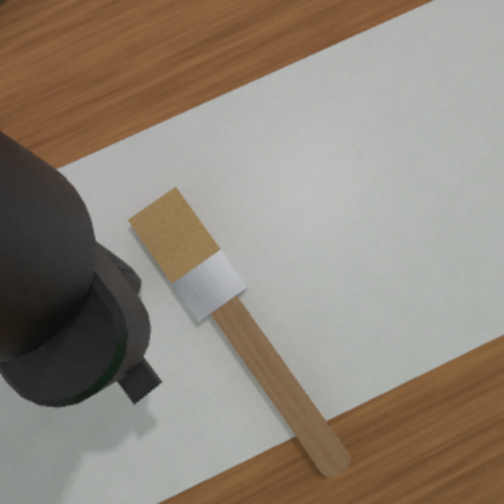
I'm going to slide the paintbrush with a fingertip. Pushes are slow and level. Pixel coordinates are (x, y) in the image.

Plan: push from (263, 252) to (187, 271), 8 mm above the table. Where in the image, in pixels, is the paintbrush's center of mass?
(231, 314)

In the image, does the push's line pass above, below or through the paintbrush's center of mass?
Above it

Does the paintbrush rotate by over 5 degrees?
Yes.
